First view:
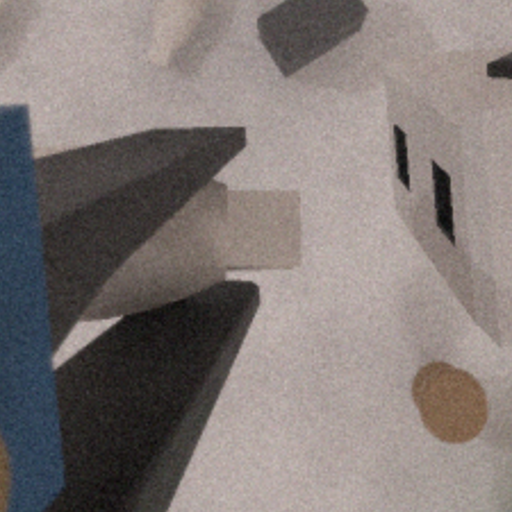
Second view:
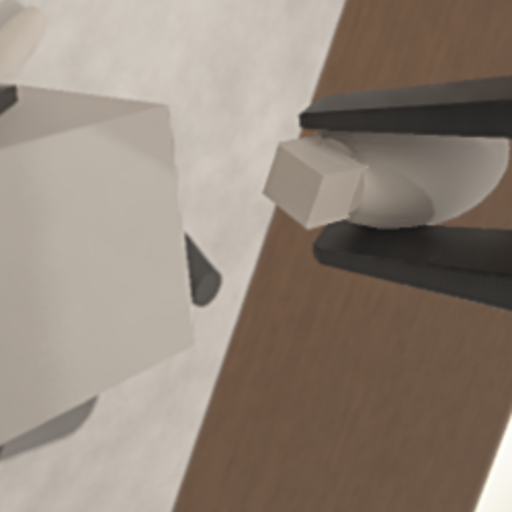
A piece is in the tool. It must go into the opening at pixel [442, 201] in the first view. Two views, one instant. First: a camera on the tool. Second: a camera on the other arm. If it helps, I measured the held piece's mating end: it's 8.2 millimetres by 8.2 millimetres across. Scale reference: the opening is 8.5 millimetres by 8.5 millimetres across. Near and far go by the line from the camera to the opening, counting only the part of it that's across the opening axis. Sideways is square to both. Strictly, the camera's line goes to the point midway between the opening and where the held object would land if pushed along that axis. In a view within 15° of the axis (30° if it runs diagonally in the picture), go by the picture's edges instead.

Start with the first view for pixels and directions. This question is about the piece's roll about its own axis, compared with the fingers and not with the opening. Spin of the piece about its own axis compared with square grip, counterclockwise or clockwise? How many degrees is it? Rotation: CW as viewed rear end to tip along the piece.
counterclockwise, 24°

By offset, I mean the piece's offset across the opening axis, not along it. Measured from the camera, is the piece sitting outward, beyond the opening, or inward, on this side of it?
Inward

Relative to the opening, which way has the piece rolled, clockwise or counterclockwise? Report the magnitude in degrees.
counterclockwise, 23°

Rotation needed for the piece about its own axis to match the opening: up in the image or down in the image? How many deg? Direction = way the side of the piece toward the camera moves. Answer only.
down, 23°

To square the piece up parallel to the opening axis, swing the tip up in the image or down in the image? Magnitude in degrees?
up, 6°

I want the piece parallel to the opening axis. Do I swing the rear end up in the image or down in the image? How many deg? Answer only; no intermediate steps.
down, 6°

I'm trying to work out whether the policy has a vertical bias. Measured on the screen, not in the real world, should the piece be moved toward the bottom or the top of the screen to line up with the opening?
Top

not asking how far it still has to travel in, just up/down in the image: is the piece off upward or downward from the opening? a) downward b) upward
a

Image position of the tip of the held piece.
[297, 230]

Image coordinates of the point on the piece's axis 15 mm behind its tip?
[168, 231]

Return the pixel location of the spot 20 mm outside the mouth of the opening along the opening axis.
[291, 218]

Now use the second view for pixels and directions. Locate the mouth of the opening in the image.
[122, 196]

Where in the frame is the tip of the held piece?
[291, 185]

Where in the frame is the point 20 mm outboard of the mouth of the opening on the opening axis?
[230, 159]

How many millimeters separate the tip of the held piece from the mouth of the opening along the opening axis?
20 mm

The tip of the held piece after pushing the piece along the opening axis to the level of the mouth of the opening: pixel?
[181, 228]

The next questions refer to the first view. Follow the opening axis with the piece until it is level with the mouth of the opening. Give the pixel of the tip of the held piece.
[465, 212]
